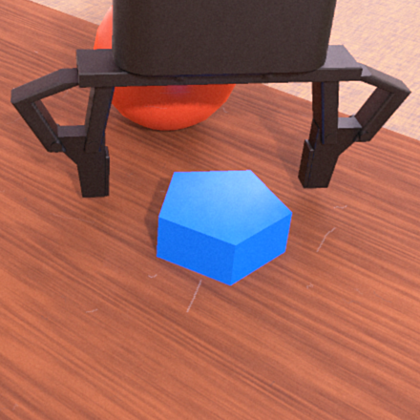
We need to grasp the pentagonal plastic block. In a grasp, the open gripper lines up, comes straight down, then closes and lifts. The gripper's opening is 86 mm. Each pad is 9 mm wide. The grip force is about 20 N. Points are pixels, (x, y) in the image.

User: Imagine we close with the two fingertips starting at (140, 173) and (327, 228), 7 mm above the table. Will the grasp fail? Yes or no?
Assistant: Yes
